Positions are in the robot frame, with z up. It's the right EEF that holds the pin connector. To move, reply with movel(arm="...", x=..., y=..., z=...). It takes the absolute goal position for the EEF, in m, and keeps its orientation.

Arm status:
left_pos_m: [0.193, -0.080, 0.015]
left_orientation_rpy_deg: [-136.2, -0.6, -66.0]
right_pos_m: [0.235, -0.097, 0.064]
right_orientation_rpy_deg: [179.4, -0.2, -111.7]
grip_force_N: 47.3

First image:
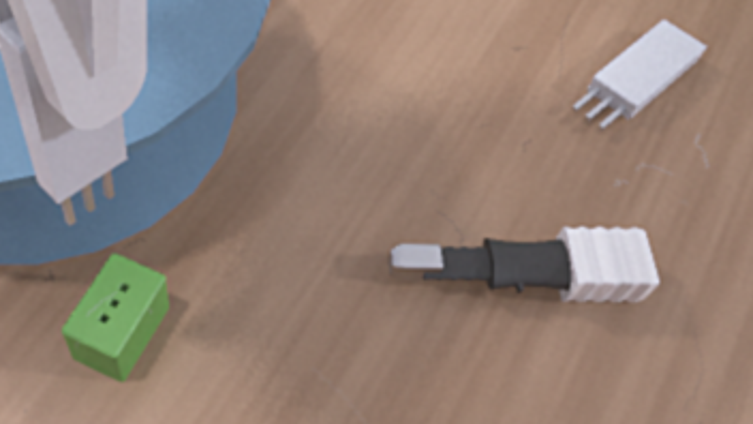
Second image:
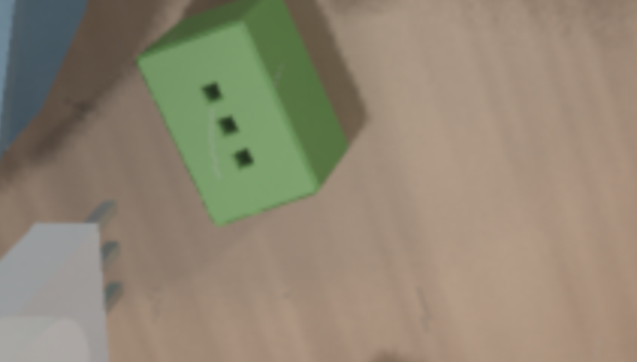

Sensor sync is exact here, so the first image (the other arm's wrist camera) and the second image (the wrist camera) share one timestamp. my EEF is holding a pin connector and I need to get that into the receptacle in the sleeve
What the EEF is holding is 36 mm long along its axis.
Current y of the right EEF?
-0.097 m
